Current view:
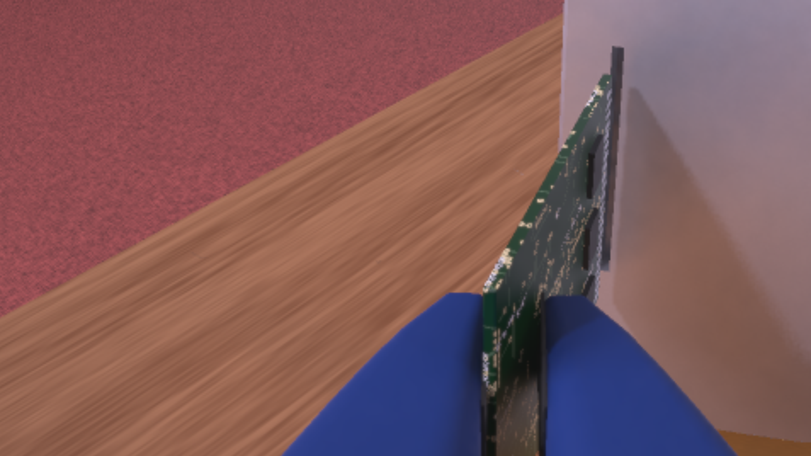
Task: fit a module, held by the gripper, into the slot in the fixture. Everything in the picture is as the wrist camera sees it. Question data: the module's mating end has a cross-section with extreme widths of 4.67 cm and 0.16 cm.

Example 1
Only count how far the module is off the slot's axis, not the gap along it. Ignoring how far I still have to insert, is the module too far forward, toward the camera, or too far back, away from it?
It's too far back.

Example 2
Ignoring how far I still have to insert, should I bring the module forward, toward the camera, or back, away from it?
I should bring it forward.
